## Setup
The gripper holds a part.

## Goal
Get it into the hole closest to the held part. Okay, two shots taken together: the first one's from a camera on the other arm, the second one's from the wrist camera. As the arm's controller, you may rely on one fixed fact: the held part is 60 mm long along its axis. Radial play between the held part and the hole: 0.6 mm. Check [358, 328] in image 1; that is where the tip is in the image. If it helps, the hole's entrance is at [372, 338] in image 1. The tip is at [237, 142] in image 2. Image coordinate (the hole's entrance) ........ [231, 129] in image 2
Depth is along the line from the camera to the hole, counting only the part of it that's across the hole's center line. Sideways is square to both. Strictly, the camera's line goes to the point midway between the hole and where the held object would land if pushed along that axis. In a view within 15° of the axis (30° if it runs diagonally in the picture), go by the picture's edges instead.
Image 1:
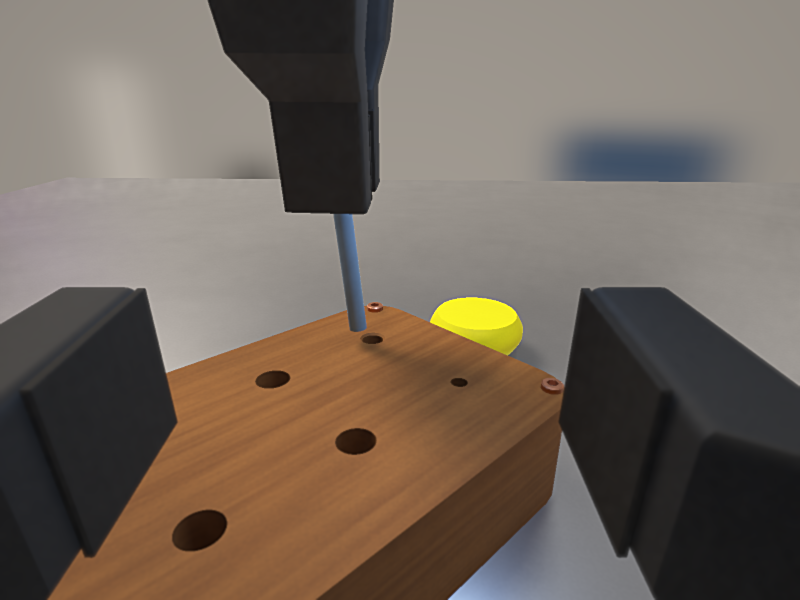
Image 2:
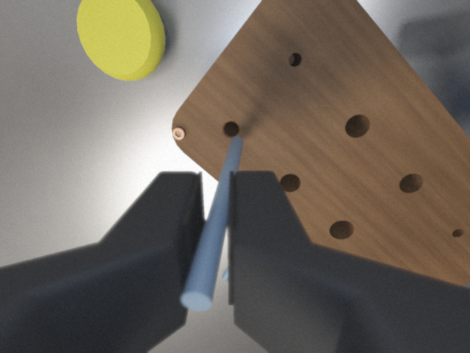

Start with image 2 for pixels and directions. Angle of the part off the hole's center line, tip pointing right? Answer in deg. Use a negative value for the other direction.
-3
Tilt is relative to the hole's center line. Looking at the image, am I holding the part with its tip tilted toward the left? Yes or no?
Yes
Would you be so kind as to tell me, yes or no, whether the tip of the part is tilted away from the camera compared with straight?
No
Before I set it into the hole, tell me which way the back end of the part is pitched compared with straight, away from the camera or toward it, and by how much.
Away from the camera by 5°
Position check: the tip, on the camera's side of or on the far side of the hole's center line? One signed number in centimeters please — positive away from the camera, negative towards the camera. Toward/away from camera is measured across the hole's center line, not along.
0.2
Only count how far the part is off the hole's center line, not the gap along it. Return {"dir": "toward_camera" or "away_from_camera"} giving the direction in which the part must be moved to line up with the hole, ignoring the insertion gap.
{"dir": "toward_camera"}
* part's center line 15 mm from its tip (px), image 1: [350, 274]
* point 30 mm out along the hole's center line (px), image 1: [370, 230]
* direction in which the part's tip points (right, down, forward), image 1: [0.09, 0.92, 0.38]
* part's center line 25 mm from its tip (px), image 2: [227, 179]
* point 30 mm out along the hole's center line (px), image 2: [215, 160]
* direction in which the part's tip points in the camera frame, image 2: [0.11, -0.51, 0.85]
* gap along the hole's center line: 0.4 cm
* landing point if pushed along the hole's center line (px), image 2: [238, 139]
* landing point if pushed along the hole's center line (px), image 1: [358, 342]
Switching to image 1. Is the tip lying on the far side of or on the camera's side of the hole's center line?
camera's side
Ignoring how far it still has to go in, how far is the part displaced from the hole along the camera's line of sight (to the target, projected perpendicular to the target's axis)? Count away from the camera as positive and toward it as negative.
-2 mm
